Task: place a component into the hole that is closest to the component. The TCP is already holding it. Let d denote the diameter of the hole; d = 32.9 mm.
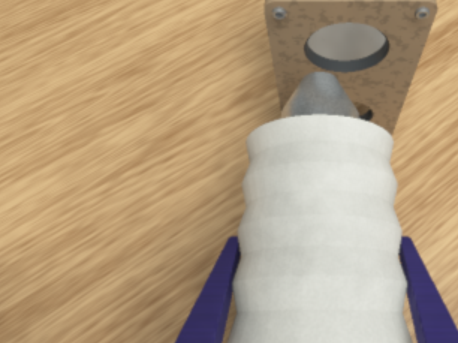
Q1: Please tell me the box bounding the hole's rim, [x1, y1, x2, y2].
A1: [306, 24, 387, 70]
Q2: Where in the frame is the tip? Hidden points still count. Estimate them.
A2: [319, 81]
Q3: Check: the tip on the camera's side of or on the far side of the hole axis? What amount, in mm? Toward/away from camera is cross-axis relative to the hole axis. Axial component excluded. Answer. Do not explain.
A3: 11.2 mm to the far side
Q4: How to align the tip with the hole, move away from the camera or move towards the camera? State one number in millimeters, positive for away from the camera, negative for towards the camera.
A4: -11.2
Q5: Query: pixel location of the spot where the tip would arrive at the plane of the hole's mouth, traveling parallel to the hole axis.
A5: [319, 65]
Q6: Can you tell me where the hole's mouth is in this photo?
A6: [346, 49]
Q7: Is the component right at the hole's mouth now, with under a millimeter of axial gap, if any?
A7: No
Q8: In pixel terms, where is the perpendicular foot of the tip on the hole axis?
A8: [347, 66]
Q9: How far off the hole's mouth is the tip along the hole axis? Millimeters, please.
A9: 8.0 mm
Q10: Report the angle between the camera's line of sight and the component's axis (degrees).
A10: 59
